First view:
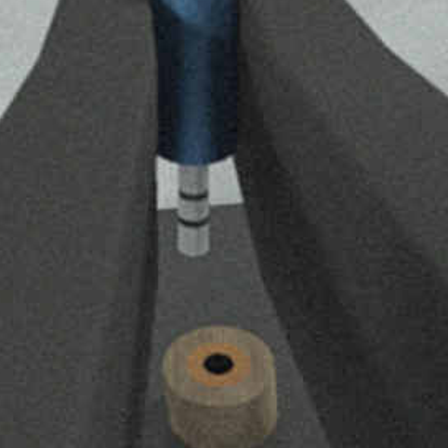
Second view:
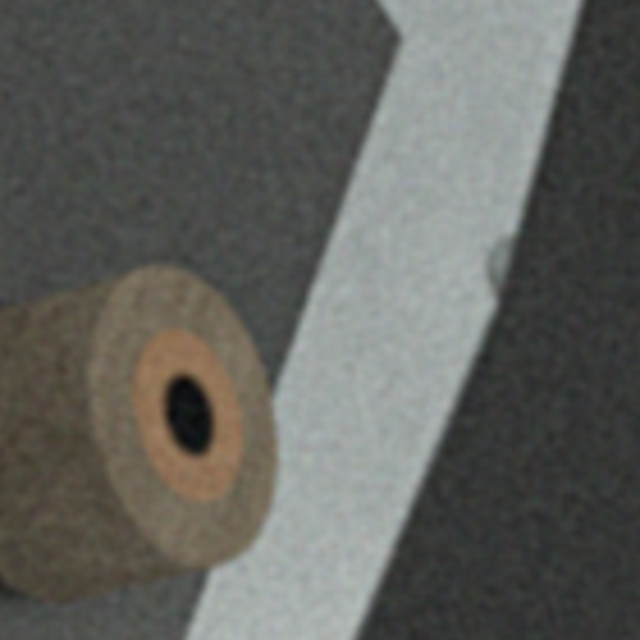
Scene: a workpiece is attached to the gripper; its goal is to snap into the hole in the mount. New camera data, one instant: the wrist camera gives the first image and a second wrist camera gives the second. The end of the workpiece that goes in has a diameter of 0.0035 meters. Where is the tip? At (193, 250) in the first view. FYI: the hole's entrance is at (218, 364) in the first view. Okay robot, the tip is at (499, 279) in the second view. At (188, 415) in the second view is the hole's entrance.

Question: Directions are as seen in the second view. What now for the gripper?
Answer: Tilt the workpiece's tail end 2° toward the top of the picture and 5° toward the viewer, pivoting on its tip. Shift the workpiece 2.2 mm toward the bottom of the picture. Then push it straight in.
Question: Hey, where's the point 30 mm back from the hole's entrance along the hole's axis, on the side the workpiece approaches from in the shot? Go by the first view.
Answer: (200, 153)
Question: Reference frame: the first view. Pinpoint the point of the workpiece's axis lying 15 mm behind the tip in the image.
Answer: (193, 136)
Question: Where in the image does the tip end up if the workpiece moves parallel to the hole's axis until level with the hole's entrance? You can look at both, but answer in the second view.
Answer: (175, 367)
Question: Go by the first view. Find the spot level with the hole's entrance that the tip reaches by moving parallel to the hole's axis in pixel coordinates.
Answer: (203, 357)
